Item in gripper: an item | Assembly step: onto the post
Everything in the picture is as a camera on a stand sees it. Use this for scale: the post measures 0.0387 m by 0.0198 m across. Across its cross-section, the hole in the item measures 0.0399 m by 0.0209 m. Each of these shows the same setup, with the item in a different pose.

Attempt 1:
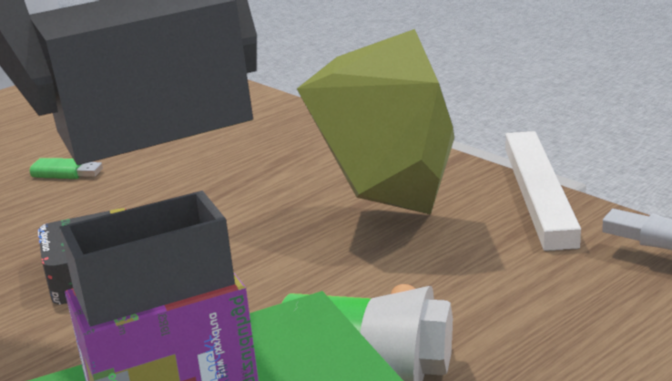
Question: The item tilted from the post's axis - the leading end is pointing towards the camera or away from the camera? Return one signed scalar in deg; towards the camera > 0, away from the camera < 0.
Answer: 0
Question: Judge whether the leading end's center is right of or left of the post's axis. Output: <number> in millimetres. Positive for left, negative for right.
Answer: -7.1
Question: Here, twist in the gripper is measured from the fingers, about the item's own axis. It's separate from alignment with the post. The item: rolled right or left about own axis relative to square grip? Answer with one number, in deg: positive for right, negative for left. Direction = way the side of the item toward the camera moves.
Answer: +1
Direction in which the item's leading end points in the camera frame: [0.09, 0.88, 0.47]

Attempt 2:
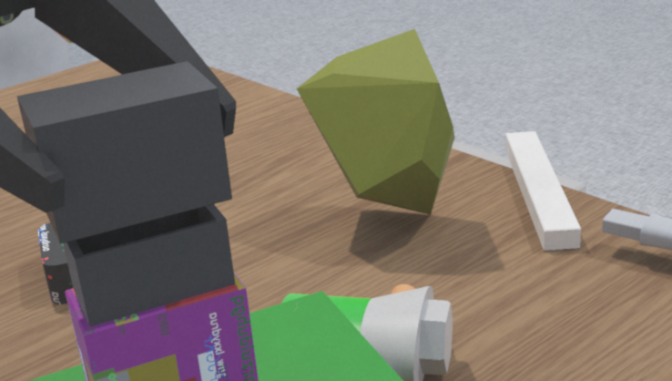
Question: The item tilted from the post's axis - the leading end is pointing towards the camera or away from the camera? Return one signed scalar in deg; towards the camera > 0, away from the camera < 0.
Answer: 0
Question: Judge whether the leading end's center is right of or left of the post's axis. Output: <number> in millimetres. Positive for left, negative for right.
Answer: +0.5
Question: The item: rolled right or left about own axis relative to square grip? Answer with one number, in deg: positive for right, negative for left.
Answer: -21
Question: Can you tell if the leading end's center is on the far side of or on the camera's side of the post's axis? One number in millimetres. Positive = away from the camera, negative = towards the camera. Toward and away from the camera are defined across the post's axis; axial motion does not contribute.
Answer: -0.2
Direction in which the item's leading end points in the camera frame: [0.07, 0.88, 0.46]

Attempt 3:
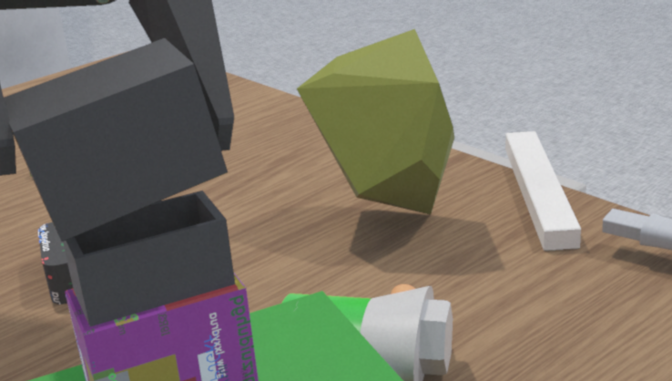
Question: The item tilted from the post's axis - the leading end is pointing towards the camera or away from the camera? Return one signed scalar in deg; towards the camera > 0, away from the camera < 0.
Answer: -2
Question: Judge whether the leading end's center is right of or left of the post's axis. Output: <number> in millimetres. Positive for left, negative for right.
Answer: +0.4
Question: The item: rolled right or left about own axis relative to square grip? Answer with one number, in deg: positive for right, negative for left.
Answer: 0
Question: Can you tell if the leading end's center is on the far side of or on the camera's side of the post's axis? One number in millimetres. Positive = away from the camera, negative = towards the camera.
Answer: 0.0
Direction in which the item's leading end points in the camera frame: [0.21, 0.83, 0.52]

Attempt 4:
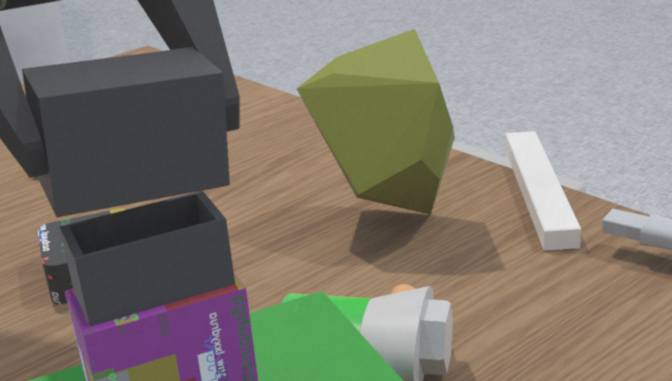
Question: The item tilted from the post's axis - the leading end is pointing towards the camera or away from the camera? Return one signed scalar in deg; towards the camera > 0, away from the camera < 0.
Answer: +1
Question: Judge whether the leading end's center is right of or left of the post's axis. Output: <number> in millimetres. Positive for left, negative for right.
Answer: +0.3
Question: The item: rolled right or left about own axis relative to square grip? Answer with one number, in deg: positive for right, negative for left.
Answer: 0
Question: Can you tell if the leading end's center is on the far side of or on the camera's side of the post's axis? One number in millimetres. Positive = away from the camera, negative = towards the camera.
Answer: +2.7
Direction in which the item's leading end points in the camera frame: [0.00, 0.90, 0.44]

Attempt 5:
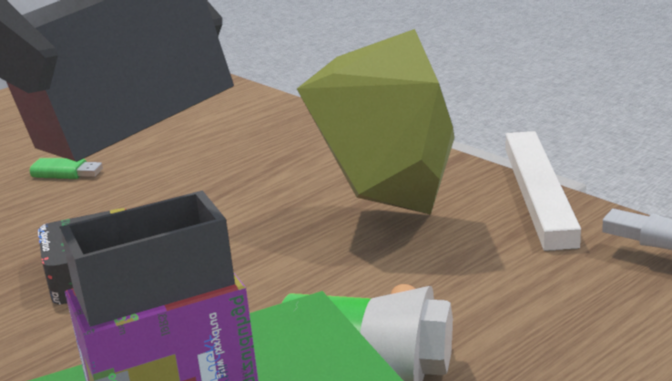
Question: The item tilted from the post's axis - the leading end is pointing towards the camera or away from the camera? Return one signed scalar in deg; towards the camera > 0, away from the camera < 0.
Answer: +5
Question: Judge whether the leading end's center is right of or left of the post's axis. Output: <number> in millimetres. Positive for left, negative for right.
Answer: -2.9
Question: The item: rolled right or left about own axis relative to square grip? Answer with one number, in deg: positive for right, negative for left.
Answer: -19
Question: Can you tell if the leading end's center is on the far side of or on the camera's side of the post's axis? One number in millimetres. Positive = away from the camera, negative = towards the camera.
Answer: -5.5
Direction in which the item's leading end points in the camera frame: [0.26, 0.87, 0.41]

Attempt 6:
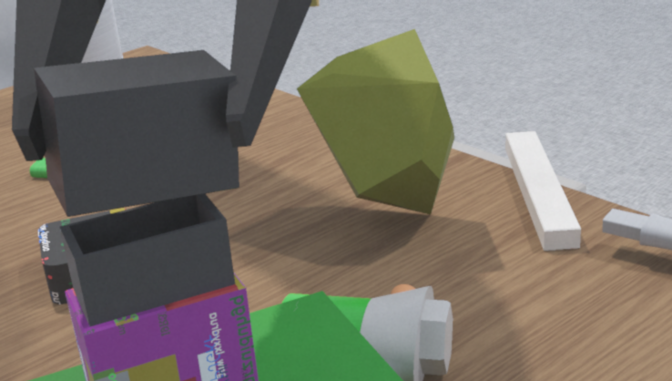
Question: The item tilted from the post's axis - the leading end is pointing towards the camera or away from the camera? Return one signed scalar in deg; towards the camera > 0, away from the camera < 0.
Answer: +1
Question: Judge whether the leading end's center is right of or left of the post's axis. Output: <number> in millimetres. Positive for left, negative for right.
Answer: -1.9
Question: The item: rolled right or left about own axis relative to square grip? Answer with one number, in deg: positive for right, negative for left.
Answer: +28
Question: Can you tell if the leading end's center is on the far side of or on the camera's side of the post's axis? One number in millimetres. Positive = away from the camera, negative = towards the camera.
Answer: +2.6
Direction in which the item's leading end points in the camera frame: [-0.02, 0.90, 0.43]
